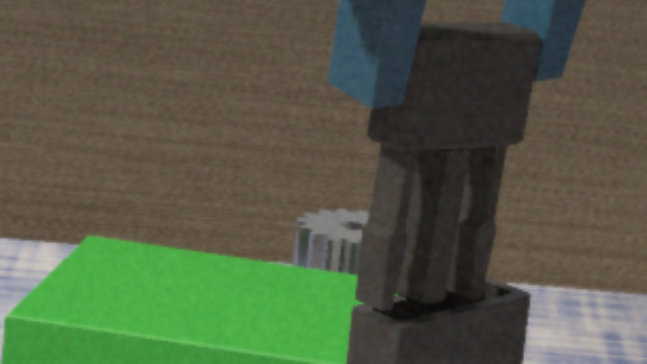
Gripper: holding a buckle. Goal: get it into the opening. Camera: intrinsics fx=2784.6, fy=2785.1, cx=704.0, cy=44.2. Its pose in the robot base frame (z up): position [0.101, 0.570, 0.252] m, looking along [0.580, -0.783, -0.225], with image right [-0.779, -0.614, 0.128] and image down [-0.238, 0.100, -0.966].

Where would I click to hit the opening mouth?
(443, 300)
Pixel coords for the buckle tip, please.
(418, 298)
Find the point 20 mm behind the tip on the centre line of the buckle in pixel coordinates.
(437, 189)
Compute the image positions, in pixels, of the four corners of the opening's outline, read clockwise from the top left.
(368, 308), (483, 280), (515, 292), (400, 321)
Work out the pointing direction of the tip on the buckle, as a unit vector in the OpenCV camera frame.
[-0.18, 0.97, 0.15]
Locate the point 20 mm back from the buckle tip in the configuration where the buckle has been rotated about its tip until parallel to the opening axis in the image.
(430, 190)
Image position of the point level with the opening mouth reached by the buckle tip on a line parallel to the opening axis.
(417, 306)
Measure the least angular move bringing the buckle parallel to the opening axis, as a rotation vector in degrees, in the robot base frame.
[-5, 0, 0]
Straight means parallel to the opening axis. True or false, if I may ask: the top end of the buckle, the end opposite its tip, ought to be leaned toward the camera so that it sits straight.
True
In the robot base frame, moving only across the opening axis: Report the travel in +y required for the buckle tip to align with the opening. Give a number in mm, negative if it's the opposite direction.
-6
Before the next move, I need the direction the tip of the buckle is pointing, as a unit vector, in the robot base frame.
[-0.01, 0.09, -1.00]
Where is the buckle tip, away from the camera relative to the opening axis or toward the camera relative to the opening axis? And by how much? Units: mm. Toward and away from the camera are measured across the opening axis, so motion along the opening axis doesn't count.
toward, 5 mm
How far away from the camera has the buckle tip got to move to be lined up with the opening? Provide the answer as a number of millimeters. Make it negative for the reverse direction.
5
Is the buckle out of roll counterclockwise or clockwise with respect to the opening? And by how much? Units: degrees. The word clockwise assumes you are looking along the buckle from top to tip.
0 degrees
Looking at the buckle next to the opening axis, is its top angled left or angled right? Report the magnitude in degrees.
right, 3 degrees
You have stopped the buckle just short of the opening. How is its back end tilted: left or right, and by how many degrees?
Right, 3°
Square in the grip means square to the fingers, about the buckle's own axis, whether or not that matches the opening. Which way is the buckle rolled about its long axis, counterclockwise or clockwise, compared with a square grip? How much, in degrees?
0 degrees
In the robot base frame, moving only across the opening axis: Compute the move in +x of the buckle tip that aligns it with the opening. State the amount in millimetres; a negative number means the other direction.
0
